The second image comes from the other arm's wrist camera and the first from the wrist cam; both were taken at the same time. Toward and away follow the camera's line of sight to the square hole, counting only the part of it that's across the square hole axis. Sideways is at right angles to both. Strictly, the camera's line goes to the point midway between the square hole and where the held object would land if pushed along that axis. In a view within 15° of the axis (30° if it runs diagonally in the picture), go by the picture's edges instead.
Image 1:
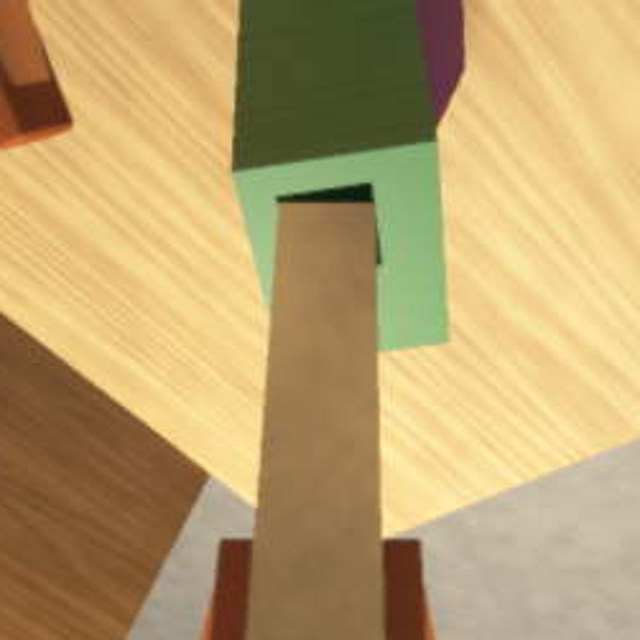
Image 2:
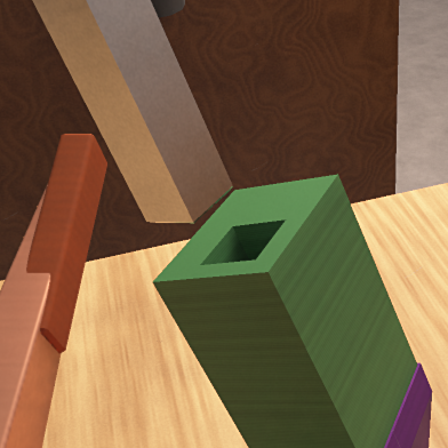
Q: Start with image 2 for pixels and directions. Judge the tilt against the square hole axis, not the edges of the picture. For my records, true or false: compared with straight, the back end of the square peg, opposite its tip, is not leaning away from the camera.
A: True
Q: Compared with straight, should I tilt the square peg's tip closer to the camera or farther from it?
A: Closer to the camera.
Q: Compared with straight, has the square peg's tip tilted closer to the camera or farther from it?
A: Farther from the camera.
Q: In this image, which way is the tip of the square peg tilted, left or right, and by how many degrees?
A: Left, 2 degrees
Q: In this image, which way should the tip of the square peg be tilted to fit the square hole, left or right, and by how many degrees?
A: Right, 2 degrees
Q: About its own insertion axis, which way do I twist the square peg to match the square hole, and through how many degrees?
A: Counterclockwise, through 8 degrees.
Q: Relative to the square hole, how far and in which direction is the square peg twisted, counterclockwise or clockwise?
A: It's twisted 8° clockwise.
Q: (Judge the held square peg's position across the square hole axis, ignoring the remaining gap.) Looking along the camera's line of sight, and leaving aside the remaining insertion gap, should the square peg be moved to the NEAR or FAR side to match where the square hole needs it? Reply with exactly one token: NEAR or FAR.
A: FAR
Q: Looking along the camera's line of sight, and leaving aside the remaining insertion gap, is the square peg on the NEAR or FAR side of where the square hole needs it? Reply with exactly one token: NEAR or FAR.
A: NEAR
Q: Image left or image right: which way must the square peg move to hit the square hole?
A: Image right
